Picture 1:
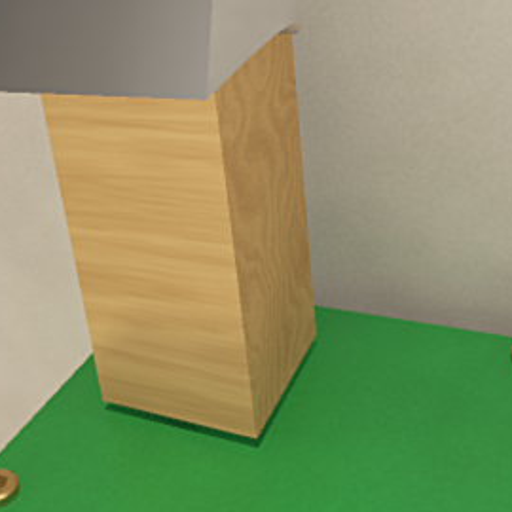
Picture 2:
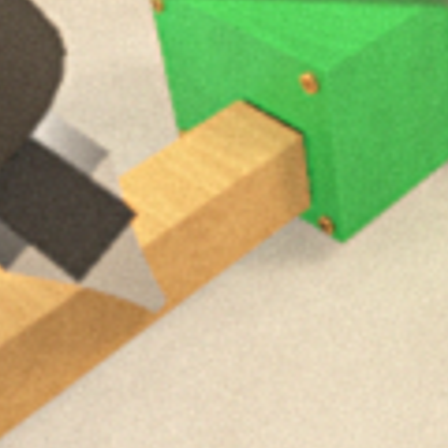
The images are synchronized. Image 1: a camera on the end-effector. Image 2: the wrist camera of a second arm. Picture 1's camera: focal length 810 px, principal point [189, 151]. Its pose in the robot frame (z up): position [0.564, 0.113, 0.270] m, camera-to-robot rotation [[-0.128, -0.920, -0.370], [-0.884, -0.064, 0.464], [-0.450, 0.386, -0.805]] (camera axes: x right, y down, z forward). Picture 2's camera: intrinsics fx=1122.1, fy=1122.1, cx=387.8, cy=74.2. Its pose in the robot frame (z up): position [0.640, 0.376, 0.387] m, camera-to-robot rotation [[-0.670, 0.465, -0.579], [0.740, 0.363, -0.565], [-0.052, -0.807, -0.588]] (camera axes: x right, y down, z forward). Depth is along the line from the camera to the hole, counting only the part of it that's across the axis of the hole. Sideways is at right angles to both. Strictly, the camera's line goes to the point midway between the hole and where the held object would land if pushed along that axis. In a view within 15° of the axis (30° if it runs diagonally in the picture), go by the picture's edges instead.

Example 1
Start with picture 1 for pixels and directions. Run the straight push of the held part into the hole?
Yes. It's lined up and straight, so guide it straight in.

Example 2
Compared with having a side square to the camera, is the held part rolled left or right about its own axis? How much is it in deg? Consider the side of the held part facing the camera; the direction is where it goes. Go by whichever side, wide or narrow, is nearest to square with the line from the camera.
left, 30°

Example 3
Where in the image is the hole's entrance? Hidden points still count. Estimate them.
[214, 374]

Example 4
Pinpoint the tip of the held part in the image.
[213, 366]

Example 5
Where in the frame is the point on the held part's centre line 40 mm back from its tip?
[182, 146]

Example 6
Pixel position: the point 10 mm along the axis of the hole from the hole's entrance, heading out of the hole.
[207, 324]

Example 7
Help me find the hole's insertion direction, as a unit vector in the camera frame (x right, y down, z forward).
[0.13, 0.92, 0.37]

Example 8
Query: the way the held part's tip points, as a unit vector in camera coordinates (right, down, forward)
[0.13, 0.92, 0.37]

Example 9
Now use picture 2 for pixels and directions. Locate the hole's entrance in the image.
[279, 150]

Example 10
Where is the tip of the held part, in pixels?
[274, 153]

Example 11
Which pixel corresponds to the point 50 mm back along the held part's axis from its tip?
[141, 246]

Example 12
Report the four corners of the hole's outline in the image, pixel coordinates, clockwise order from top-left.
[242, 97], [306, 133], [315, 203], [254, 166]

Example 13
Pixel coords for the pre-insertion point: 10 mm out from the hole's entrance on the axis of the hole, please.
[254, 167]

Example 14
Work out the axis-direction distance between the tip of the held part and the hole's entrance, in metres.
0.002 m

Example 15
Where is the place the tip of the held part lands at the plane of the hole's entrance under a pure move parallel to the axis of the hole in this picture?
[279, 150]

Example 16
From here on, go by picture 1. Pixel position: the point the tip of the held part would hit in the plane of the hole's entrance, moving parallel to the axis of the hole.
[214, 374]
